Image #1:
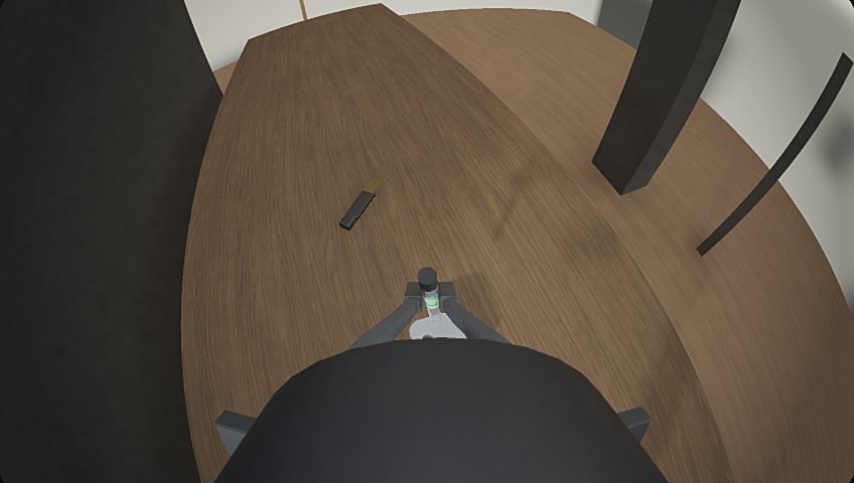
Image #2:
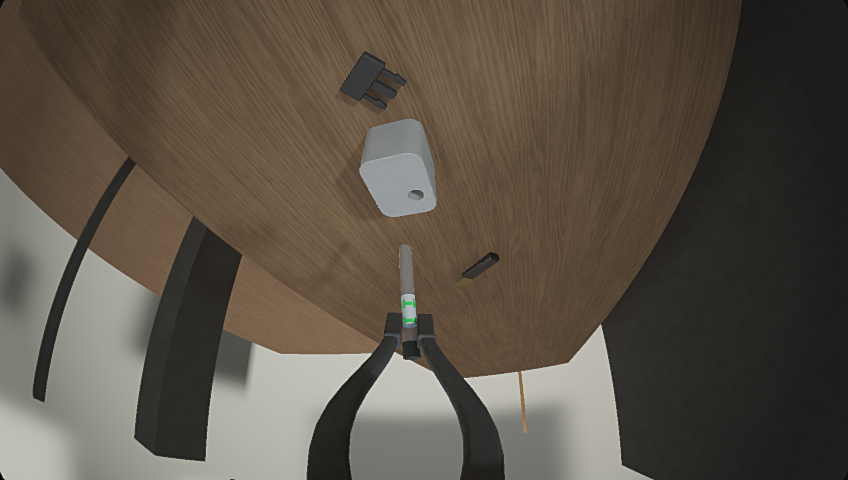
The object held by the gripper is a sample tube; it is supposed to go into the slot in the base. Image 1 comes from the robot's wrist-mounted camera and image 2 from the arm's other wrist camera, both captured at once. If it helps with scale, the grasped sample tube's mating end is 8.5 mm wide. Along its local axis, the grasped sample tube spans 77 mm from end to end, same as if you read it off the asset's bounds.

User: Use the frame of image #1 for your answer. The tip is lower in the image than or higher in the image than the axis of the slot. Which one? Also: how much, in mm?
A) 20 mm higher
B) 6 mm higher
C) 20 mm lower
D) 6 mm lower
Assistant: B
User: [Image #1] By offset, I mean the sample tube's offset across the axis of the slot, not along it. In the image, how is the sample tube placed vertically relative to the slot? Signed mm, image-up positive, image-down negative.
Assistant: +6 mm
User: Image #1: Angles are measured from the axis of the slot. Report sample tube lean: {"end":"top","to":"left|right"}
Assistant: {"end":"top","to":"left"}
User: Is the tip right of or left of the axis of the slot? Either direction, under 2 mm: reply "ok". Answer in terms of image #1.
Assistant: right
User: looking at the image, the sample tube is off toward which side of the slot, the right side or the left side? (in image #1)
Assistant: the right side
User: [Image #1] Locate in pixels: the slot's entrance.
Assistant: (427, 340)
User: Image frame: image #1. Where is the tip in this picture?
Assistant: (436, 320)
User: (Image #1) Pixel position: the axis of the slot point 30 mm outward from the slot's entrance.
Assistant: (426, 331)
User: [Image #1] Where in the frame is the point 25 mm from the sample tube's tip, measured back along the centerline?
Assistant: (434, 309)
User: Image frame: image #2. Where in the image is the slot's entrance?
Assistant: (416, 195)
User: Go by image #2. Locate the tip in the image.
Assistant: (405, 245)
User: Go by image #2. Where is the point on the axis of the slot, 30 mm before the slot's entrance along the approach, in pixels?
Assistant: (416, 228)
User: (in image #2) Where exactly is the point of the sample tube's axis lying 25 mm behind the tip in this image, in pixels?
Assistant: (406, 278)
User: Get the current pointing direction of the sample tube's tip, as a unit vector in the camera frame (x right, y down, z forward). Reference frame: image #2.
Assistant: [-0.08, -0.83, 0.55]
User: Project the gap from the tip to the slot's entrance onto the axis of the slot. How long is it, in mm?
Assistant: 40 mm
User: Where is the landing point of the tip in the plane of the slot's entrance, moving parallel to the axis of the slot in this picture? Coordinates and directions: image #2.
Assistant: (406, 200)
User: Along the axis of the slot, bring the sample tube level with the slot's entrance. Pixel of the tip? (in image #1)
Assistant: (436, 334)
